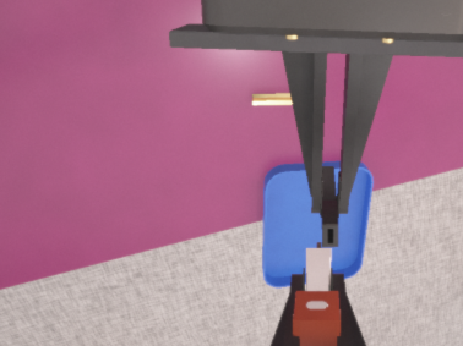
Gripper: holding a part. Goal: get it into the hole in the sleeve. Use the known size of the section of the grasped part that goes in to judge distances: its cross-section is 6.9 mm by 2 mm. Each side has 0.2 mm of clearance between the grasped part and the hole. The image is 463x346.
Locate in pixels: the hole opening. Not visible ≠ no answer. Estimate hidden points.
(330, 236)
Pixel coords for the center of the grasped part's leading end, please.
(319, 248)
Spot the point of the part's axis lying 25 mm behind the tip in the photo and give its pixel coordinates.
(318, 286)
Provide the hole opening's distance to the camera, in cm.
17.1 cm
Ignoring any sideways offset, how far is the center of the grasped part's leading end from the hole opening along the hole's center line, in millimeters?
4.6 mm
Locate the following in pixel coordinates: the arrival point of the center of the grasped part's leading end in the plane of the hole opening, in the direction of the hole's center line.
(319, 240)
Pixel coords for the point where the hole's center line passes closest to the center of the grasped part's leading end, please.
(330, 244)
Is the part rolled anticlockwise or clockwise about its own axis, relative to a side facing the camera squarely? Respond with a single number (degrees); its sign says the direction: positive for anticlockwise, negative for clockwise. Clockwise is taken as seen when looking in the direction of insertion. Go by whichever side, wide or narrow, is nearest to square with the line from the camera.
2
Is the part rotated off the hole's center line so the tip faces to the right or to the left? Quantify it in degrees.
1° right
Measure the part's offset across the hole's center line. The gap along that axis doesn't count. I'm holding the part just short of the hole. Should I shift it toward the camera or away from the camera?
I should shift it toward the camera.
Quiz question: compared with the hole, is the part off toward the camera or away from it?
Away from it
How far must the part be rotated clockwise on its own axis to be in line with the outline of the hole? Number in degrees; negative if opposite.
0
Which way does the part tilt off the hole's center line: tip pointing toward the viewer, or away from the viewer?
away
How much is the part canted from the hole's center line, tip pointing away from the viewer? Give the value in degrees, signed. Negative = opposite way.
11
